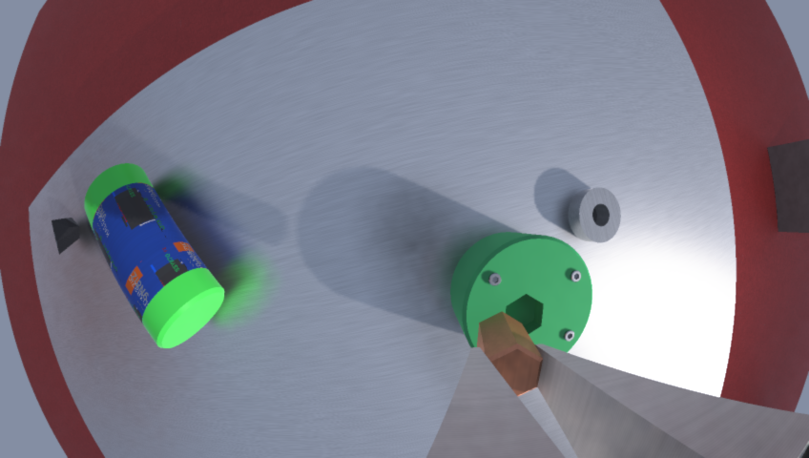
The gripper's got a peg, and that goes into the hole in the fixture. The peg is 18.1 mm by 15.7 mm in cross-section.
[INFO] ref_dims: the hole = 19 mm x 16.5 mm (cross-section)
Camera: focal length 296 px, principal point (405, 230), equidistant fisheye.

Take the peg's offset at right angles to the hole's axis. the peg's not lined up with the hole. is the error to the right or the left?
to the left
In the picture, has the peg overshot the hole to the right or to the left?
It has overshot to the left.
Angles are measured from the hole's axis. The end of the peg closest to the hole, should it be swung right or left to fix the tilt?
It should be swung left.
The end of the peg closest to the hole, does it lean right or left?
It leans right.
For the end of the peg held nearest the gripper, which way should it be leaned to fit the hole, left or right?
right
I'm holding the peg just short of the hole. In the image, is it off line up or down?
down
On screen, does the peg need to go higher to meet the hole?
Yes
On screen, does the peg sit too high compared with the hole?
No
